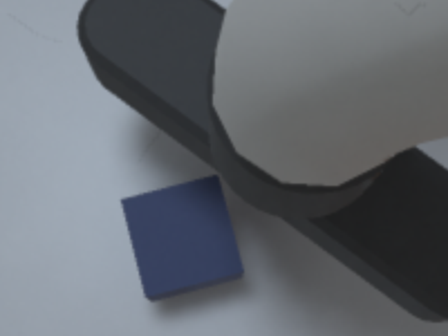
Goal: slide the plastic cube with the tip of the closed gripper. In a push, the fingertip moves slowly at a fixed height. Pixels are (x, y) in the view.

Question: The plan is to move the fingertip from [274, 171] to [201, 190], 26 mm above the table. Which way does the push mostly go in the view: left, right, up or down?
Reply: left

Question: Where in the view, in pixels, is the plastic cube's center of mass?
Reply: [183, 240]

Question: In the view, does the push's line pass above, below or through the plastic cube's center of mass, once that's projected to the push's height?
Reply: Above it

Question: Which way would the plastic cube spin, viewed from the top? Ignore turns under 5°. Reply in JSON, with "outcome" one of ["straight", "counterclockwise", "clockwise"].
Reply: {"outcome": "counterclockwise"}
